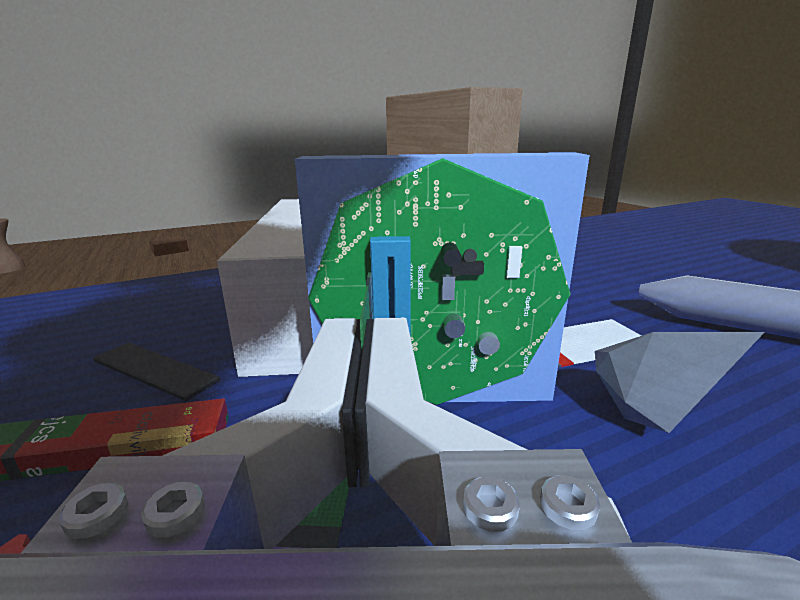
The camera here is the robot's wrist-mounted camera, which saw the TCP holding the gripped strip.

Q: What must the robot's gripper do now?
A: Tilt the gripped strip's back end 2 degrees further from the camera, pivoting on its leading end. Shift the gripped strip 5 mm to the right and 2 mm further from the camera. Then slide it straight in.
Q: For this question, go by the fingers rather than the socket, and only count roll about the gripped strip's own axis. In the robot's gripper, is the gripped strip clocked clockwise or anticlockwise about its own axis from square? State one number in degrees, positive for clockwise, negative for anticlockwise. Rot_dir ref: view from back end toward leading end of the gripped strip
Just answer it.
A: 0
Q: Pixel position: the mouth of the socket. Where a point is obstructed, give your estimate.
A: (391, 292)
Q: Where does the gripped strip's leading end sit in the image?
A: (371, 311)
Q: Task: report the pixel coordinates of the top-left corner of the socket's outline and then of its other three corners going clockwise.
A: (387, 257), (393, 257), (394, 326), (389, 326)
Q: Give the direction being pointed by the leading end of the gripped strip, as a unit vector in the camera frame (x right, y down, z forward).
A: [-0.01, -0.35, 0.94]
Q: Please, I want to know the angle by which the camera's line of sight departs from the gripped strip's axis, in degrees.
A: 22 degrees
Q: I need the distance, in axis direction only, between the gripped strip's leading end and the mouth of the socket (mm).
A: 18 mm
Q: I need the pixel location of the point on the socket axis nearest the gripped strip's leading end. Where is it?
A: (390, 318)
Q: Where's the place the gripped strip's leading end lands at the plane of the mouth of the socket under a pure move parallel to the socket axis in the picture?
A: (374, 286)
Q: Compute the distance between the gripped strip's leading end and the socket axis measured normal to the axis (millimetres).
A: 5 mm
